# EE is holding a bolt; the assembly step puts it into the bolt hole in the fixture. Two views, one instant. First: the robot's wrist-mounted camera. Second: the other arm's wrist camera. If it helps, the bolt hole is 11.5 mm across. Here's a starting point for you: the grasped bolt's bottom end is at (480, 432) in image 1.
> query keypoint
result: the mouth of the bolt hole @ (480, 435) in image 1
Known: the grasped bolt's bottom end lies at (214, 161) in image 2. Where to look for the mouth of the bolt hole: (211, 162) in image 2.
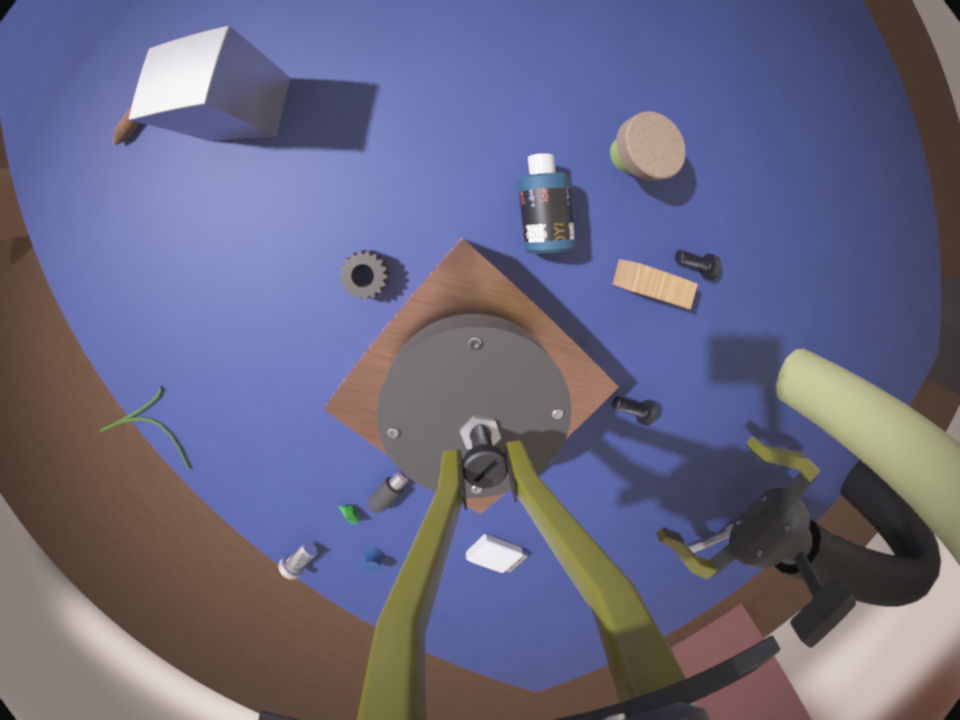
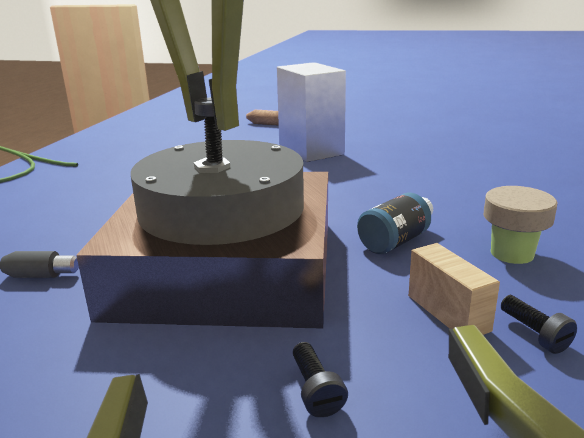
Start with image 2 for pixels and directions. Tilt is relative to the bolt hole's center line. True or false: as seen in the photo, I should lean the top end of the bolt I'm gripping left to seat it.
True
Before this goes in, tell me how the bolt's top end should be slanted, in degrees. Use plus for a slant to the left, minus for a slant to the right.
+2°
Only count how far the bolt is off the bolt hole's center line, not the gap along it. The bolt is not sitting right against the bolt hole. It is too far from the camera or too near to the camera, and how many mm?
Too far from the camera, by 1.2 mm.
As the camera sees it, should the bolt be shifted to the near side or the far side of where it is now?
the near side
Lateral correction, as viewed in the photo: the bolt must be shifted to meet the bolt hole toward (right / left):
Left
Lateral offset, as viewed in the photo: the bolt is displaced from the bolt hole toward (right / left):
Right
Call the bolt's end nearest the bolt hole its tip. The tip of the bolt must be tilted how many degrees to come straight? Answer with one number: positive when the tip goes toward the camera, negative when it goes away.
-2°
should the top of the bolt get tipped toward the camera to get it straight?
yes
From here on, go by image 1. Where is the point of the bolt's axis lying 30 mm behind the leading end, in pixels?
(484, 465)
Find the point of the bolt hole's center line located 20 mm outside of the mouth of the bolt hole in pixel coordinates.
(484, 458)
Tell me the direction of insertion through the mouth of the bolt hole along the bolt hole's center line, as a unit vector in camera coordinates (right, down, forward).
[-0.07, -0.34, 0.94]
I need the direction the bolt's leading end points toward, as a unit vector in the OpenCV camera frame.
[-0.06, -0.29, 0.95]
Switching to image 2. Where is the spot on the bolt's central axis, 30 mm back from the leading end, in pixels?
(211, 109)
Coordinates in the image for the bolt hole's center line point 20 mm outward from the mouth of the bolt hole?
(208, 128)
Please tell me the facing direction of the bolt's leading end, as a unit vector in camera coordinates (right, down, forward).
[0.00, 0.92, 0.39]
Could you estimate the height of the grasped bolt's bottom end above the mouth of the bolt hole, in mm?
0.4 mm
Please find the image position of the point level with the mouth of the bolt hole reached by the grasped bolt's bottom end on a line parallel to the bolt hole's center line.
(214, 161)
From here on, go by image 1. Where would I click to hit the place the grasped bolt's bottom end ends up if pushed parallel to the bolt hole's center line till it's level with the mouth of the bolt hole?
(480, 432)
